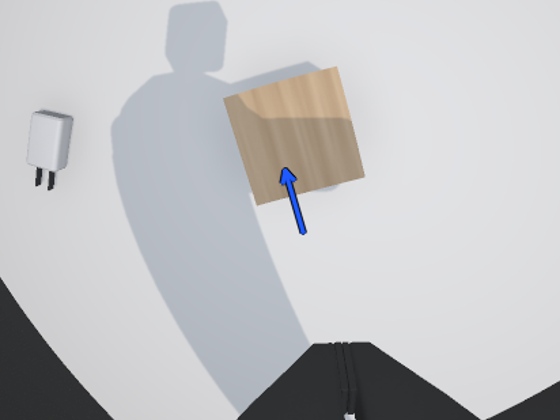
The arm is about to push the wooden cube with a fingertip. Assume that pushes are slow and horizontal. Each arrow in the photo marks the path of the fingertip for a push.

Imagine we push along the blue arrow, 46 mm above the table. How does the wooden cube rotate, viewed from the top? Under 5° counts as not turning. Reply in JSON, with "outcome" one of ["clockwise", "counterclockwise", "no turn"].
{"outcome": "clockwise"}
